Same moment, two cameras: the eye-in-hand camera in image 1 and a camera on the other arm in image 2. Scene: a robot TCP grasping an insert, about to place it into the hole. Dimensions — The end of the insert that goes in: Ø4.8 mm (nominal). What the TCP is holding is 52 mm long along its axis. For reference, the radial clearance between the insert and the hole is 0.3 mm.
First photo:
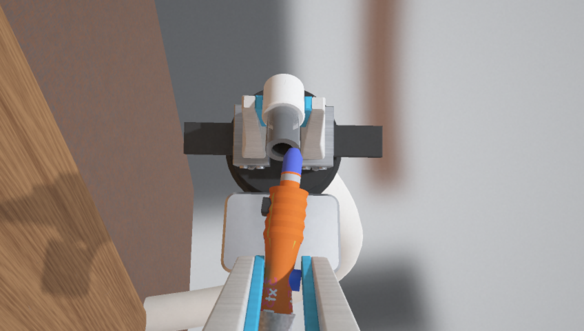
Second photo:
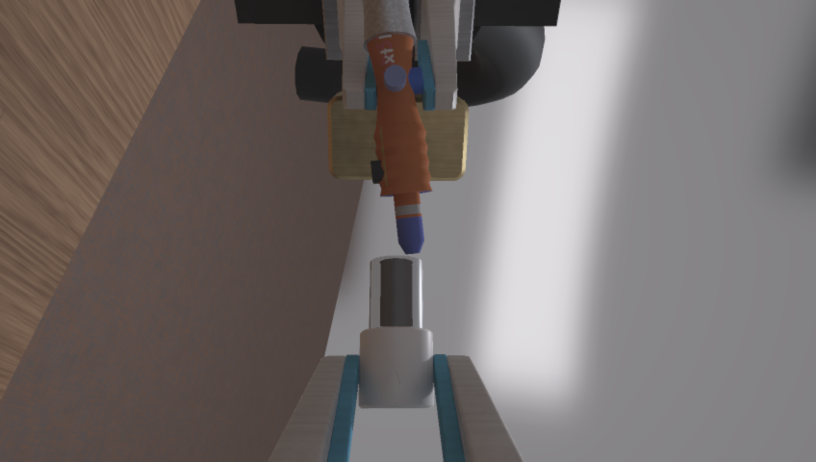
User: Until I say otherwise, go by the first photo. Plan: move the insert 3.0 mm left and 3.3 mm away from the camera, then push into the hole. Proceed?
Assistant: Not yet. Tilt the insert's tail end 6 deg right and 19 deg towards the camera, pivoting on its leading end. Then make that move, and push it straight in.
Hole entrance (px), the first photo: [282, 150]
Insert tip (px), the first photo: [294, 149]
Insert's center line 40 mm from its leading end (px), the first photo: [272, 318]
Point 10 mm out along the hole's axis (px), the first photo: [281, 180]
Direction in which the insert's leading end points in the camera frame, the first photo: [0.12, -0.94, 0.33]
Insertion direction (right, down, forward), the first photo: [0.00, -0.79, 0.62]
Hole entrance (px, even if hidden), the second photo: [396, 262]
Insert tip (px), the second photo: [412, 253]
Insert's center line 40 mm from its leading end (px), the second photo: [389, 36]
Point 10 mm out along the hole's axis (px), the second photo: [396, 209]
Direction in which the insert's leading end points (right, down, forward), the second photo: [0.11, 0.99, 0.01]
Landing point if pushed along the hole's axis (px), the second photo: [412, 267]
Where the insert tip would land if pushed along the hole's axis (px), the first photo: [294, 142]
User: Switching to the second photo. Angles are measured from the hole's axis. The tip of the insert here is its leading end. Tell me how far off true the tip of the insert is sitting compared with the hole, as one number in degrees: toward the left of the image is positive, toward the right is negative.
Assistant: -6°
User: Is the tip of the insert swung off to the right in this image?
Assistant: Yes.
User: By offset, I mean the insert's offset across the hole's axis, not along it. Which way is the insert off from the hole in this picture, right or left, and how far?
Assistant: Right, 2.9 mm
